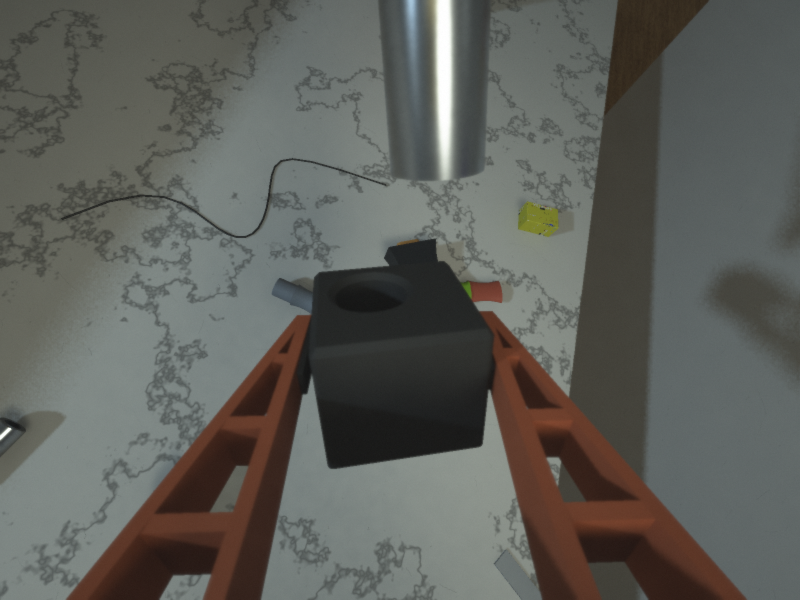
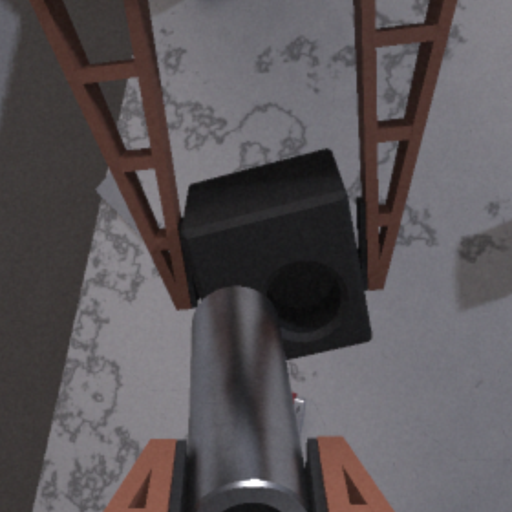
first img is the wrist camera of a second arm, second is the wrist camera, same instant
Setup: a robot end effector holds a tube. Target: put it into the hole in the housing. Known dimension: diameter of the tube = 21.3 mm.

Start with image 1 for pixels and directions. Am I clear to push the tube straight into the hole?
No. Swing the tube's rear end 2° right, pivoting on its leading end. Move the tube 18 mm left and 15 mm farther from the camera. Then slide it straight in.
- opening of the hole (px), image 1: [370, 290]
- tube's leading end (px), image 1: [437, 169]
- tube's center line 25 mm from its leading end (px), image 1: [434, 39]
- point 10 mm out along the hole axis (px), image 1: [368, 260]
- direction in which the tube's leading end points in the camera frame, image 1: [0.06, 0.87, 0.49]
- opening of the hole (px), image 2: [304, 302]
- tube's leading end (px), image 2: [235, 327]
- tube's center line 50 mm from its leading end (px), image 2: [244, 455]
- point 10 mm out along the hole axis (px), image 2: [306, 318]
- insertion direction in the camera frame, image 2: [-0.02, -0.60, 0.80]
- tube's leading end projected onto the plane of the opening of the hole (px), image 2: [236, 262]
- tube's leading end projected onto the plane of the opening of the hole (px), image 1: [434, 313]
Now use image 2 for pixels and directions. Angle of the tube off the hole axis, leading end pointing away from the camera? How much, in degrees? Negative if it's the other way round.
0
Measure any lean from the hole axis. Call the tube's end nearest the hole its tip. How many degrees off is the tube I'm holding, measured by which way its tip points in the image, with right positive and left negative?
-2°
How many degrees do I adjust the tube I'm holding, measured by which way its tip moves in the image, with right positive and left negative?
2°
